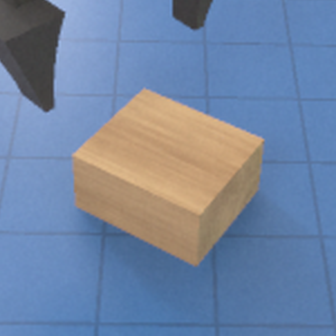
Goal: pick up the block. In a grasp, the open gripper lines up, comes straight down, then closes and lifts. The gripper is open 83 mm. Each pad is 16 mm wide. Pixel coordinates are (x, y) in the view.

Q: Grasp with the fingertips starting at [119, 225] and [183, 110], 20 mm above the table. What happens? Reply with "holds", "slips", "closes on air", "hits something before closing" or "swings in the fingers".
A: holds
